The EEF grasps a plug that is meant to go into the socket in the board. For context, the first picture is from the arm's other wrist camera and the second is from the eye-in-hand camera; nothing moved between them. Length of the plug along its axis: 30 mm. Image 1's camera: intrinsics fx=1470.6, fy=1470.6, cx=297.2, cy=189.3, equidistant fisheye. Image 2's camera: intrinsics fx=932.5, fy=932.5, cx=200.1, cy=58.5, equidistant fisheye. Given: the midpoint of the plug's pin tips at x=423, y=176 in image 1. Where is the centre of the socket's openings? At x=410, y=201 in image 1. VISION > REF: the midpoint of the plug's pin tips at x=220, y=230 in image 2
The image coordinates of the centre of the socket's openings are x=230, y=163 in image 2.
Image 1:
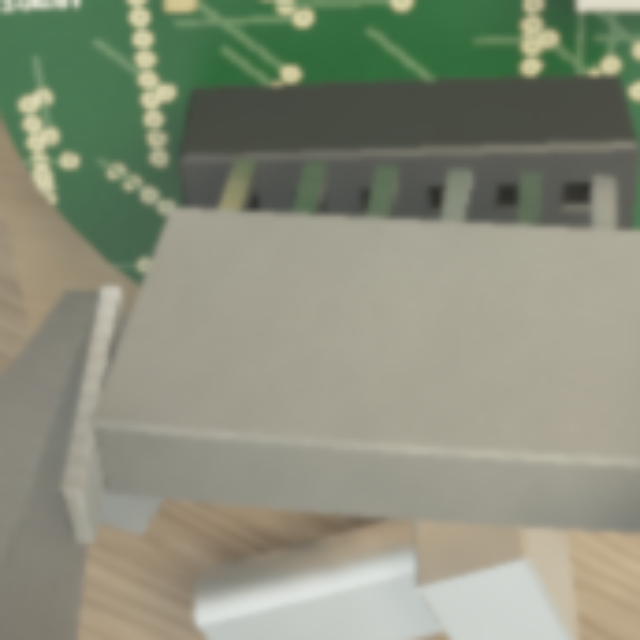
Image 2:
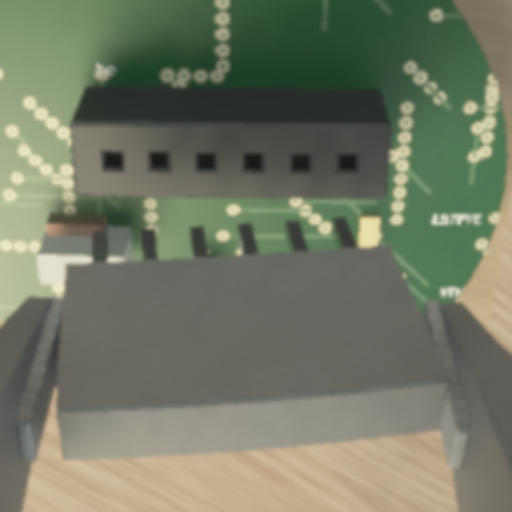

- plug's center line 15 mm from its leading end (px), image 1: x=400, y=314
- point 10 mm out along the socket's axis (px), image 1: x=414, y=286
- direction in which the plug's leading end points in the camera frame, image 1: [0.17, -0.58, 0.79]
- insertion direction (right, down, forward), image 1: [0.03, -0.59, 0.81]
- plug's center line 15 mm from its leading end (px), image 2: x=236, y=317
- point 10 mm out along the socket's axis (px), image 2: x=227, y=211
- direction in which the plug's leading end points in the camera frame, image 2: [-0.08, -0.38, 0.92]
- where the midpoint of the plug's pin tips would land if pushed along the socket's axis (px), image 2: x=222, y=208
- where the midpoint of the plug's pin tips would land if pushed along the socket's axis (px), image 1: x=421, y=139
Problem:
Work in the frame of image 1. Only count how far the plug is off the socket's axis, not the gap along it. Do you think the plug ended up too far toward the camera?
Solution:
Yes
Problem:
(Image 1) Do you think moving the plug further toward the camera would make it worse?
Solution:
Yes
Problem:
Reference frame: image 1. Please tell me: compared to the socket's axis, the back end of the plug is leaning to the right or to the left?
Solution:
left
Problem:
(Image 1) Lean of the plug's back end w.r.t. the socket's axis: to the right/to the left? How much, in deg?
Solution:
8° left
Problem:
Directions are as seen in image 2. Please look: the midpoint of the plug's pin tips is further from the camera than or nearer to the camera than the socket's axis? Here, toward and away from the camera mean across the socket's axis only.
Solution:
further
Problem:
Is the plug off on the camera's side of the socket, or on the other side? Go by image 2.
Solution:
the other side
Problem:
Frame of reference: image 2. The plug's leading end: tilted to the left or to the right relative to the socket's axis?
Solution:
left
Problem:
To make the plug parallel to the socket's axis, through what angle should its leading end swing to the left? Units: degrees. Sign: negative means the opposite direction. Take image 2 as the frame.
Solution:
-8
